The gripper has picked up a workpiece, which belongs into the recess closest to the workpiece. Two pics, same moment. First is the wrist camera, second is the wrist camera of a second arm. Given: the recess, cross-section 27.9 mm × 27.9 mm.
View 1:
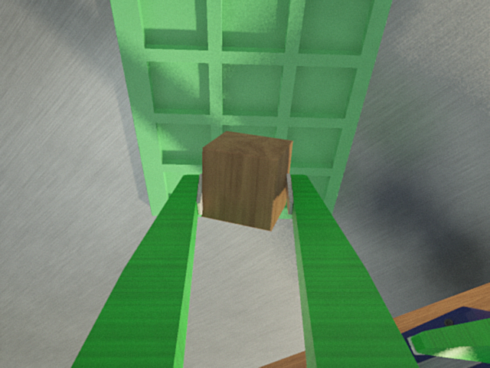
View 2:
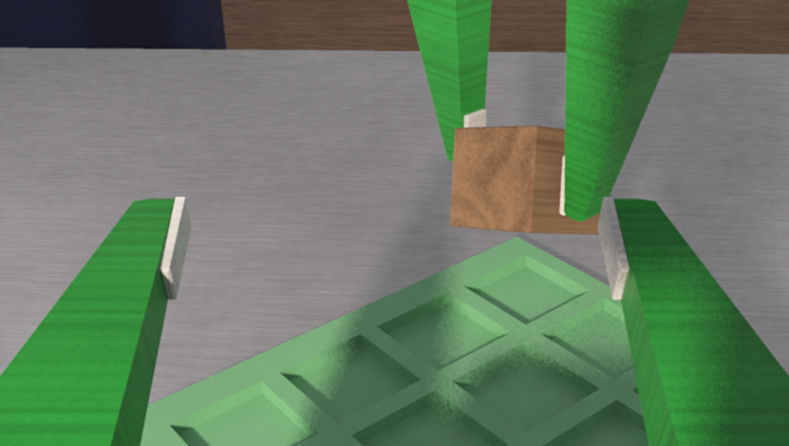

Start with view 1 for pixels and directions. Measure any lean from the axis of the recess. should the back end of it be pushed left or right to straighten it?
right

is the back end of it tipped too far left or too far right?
left

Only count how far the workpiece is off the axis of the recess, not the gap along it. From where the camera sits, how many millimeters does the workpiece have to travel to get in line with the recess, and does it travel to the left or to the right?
1.5 mm, to the left

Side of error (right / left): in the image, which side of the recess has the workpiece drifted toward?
Right

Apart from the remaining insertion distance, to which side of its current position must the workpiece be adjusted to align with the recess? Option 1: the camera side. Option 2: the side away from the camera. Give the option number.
1

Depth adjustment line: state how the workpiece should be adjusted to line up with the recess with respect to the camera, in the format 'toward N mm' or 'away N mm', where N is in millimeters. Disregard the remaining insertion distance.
toward 3.7 mm

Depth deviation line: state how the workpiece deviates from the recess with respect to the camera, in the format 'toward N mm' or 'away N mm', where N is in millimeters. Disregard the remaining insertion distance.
away 3.7 mm

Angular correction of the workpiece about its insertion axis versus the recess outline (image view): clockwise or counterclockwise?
clockwise

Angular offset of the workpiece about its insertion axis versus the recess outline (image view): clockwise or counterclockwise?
counterclockwise

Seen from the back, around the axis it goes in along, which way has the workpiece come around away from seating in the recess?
Counterclockwise

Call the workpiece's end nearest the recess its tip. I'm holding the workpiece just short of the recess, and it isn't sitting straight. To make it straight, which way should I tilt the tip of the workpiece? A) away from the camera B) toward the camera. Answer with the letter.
B

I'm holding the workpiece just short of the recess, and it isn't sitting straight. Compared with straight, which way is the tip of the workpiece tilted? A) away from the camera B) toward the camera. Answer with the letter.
A

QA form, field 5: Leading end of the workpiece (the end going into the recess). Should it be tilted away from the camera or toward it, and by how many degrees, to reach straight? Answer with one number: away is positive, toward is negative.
-23°
